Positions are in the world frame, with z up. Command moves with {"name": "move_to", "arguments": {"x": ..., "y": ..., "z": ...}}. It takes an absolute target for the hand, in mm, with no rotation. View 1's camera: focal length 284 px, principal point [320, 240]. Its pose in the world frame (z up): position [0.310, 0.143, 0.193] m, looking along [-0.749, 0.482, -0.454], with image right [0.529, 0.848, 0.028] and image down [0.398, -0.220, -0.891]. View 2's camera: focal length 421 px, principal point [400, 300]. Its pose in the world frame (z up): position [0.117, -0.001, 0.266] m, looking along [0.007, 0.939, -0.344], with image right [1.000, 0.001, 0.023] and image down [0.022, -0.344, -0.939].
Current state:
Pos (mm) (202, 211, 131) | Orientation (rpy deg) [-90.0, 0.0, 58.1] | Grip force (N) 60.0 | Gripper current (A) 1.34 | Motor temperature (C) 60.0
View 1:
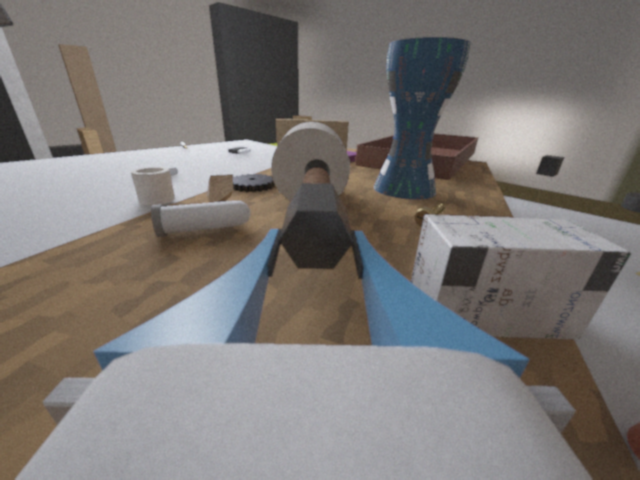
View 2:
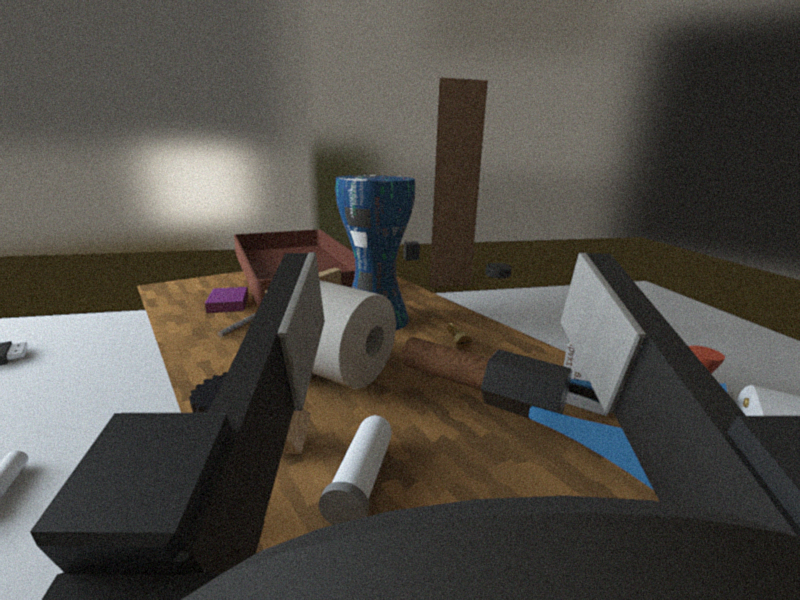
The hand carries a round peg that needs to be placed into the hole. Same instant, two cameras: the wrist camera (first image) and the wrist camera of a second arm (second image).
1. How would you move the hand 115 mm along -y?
{"name": "move_to", "arguments": {"x": 202, "y": 96, "z": 131}}

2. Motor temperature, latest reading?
60.0 C
